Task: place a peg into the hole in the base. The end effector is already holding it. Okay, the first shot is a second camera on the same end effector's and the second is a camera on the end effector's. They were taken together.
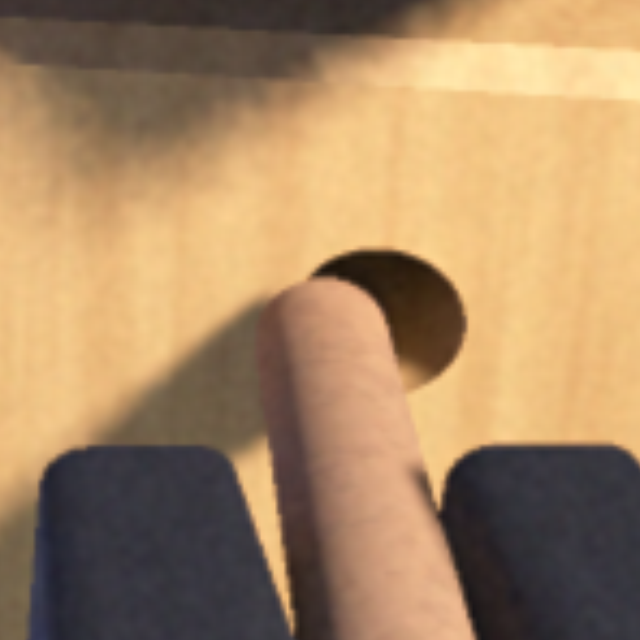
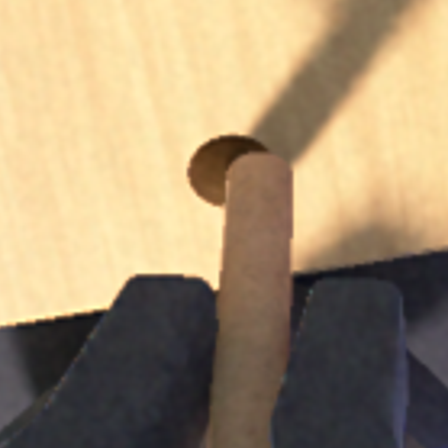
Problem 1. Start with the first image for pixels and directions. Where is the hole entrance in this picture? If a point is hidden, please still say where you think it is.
(377, 323)
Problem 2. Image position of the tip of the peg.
(320, 339)
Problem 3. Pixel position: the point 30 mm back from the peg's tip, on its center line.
(376, 608)
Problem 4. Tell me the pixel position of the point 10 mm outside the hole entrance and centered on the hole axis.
(375, 418)
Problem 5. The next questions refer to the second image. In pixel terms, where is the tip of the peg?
(260, 178)
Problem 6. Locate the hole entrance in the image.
(231, 171)
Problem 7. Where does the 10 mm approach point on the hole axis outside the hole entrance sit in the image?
(235, 221)
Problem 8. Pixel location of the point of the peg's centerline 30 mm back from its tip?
(250, 383)
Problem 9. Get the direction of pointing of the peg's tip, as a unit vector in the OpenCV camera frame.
[-0.11, -0.60, 0.80]
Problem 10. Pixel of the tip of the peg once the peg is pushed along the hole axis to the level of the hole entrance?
(259, 167)
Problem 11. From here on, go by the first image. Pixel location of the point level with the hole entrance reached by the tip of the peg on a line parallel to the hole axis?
(321, 318)
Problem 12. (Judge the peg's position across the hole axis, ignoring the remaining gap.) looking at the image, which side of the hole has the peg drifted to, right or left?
left
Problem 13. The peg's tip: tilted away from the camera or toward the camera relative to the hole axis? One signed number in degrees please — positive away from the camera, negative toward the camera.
7
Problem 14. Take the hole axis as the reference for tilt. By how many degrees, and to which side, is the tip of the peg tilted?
6° to the left
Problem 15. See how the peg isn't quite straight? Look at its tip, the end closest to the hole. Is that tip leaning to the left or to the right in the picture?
Left
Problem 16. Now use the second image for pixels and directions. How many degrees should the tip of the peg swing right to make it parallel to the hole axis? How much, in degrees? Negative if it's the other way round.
-5
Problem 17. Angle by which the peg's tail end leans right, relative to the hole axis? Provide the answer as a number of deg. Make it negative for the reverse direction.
-5
